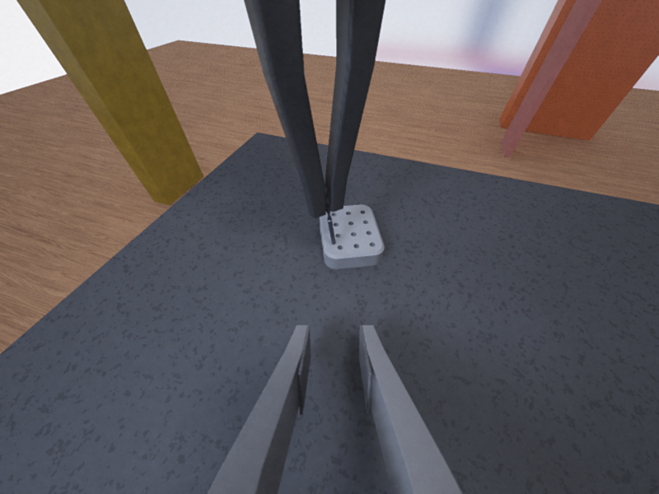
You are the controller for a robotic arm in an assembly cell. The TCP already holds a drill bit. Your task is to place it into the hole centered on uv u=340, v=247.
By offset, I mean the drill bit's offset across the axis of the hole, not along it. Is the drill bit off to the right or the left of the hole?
It's off to the left.

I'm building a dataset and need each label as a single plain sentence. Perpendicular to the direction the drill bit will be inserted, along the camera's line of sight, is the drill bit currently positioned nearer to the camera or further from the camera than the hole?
It is positioned further from the camera.

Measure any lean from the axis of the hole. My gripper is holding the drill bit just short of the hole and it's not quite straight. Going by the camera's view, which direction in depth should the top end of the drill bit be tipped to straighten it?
Toward the camera

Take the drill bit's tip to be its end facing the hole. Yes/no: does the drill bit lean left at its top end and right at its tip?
yes

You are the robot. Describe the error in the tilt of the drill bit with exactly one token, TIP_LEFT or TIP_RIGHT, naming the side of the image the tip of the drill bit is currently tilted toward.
TIP_RIGHT
